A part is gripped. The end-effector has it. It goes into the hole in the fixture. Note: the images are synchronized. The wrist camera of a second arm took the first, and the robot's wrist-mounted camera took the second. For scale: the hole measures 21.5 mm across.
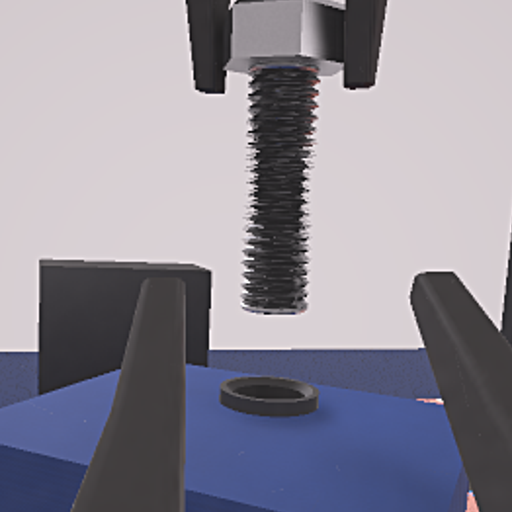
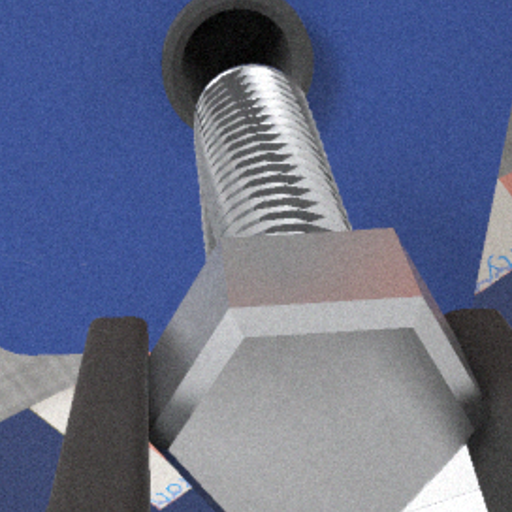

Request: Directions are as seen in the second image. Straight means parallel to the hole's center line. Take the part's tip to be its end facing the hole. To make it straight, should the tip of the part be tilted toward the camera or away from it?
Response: The tip should be tilted 3° away from the camera.
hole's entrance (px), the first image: (269, 387)
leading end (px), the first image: (273, 308)
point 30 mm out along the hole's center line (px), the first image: (275, 286)
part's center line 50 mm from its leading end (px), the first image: (281, 128)
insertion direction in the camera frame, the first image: [-0.05, 0.99, 0.14]
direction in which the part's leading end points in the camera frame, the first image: [-0.03, 0.98, 0.19]
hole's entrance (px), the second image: (238, 69)
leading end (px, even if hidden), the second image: (250, 118)
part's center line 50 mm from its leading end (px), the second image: (285, 277)
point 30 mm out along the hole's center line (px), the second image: (252, 127)
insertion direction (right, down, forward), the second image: [-0.05, -0.58, 0.81]
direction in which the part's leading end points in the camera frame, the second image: [-0.05, -0.62, 0.78]
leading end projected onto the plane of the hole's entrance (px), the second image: (238, 74)
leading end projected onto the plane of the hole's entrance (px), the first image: (268, 388)
